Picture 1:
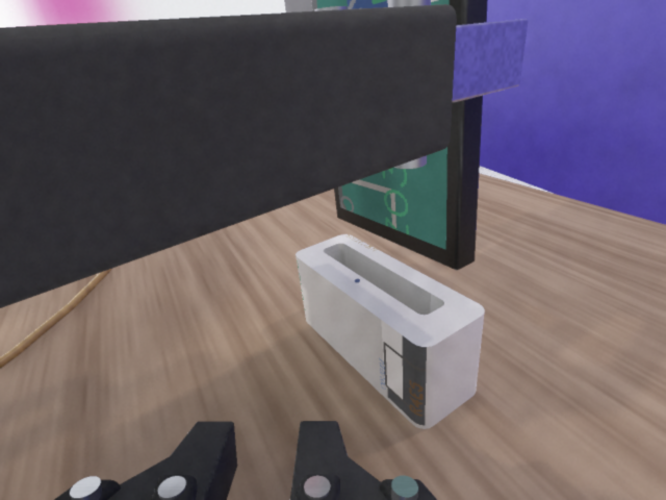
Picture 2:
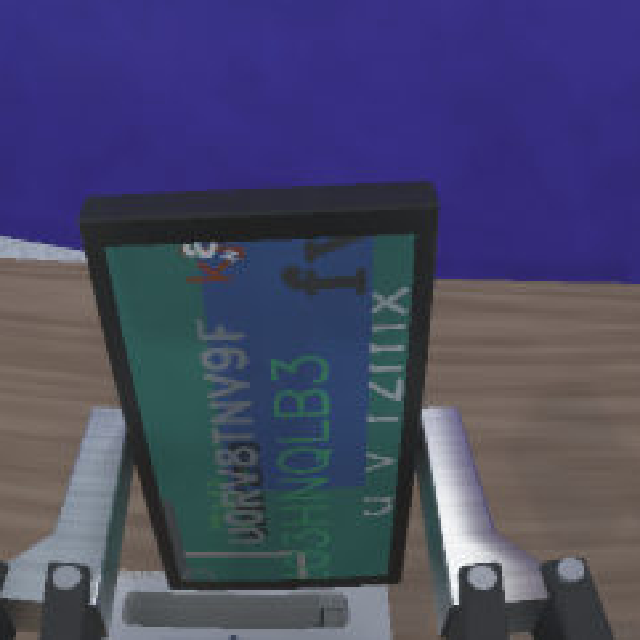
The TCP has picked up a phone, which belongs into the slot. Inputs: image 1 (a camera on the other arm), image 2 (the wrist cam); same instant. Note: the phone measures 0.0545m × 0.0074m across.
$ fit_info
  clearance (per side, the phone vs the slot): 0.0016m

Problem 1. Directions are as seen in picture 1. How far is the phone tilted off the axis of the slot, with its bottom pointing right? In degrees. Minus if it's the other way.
1

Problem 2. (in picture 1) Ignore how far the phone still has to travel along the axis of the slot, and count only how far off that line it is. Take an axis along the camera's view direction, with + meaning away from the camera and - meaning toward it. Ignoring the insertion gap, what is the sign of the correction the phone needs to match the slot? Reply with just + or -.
+

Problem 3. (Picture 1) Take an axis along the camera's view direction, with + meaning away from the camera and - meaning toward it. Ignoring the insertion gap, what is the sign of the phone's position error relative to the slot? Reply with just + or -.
-

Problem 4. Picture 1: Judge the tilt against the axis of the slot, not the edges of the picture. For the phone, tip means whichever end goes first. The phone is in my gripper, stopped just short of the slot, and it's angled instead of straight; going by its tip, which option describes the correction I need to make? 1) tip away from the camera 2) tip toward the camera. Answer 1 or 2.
1

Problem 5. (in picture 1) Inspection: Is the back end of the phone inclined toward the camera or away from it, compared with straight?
The back end is inclined 2° away from the camera.
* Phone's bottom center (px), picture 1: [395, 236]
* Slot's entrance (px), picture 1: [375, 273]
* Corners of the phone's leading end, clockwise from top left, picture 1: [337, 218], [352, 212], [474, 261], [457, 270]
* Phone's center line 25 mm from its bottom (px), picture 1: [390, 155]
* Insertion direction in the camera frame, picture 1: [0.09, 0.88, 0.47]
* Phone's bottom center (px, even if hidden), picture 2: [284, 577]
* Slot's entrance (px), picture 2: [235, 611]
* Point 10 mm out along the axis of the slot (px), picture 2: [233, 592]
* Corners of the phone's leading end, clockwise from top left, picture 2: [172, 566], [397, 560], [399, 583], [170, 589]
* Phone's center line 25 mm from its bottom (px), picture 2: [280, 517]
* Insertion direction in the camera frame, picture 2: [0.03, 0.84, 0.54]
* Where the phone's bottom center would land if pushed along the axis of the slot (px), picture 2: [284, 615]
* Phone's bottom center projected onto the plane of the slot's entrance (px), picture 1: [396, 289]
